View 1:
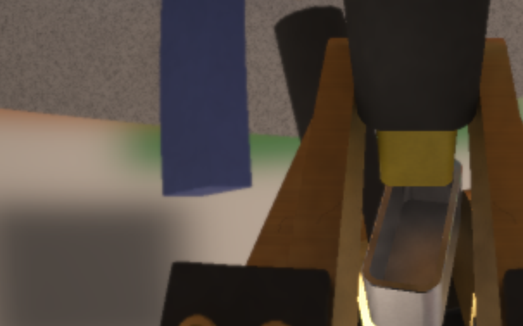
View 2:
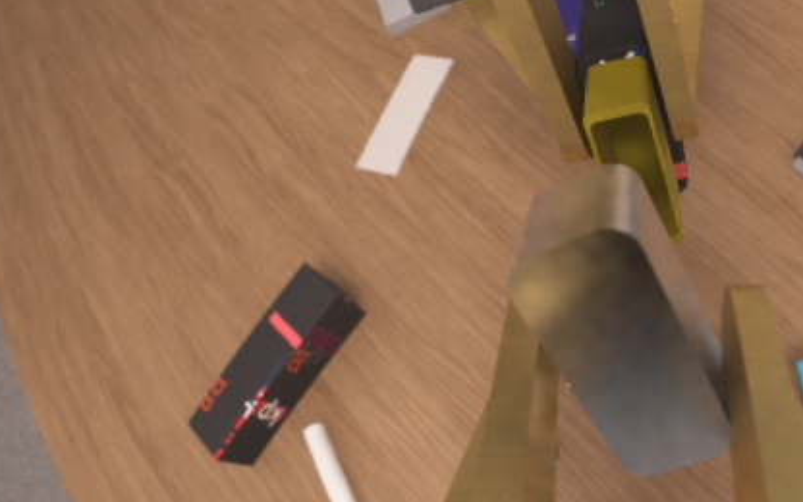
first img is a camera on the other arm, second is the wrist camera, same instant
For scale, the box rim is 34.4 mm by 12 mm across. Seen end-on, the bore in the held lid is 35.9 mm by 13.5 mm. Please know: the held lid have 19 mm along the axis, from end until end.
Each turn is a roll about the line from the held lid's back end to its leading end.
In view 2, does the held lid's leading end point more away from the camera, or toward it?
Away

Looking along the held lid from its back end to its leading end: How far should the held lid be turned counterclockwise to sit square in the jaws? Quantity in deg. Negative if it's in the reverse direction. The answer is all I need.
-22

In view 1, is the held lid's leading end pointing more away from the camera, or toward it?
Toward

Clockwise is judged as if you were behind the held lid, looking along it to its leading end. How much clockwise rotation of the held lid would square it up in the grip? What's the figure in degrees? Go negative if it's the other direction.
22

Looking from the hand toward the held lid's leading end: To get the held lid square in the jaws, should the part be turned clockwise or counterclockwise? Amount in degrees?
Clockwise, 22 degrees
